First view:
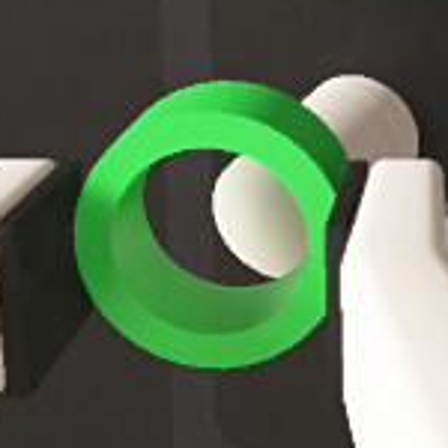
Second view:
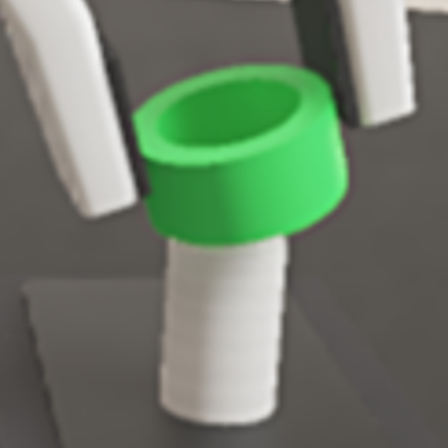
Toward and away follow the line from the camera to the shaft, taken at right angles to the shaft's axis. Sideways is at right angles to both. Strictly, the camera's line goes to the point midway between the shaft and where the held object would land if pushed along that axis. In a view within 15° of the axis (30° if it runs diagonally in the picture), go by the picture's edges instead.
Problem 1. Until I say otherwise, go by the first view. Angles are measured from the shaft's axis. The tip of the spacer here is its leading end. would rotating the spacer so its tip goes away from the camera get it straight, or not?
no

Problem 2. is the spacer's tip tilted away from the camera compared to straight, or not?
yes

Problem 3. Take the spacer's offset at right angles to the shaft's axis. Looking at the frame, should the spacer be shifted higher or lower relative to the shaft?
Lower

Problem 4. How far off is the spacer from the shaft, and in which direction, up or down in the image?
4.8 mm up

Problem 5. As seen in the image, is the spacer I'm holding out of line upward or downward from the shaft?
upward

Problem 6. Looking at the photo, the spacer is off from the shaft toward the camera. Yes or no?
Yes

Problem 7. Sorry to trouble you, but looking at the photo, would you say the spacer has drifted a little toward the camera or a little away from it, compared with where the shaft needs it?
toward
